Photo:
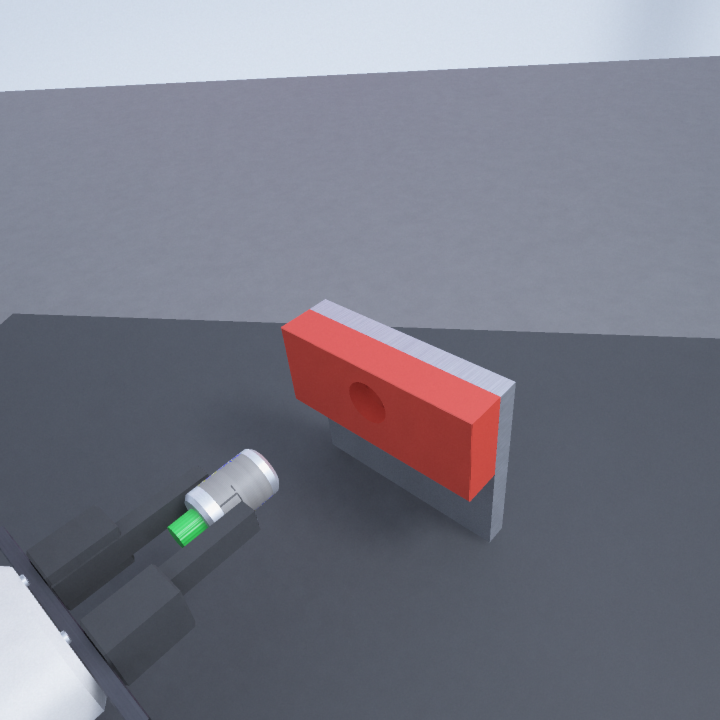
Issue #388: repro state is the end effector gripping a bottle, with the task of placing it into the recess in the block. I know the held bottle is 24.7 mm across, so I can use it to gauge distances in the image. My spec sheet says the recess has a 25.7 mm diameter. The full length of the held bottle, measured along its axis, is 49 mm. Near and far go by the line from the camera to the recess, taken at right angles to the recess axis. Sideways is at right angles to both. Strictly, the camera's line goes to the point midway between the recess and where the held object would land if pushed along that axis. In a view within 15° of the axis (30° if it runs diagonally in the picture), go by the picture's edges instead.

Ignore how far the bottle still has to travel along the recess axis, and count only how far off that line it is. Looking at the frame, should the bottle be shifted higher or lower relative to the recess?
Lower
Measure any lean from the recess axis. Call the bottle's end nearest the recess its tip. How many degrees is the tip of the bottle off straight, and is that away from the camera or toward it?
2.3°, toward the camera
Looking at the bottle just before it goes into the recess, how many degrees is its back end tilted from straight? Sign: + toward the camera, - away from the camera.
-2.3°
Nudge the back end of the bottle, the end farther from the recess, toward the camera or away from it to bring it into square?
Toward the camera
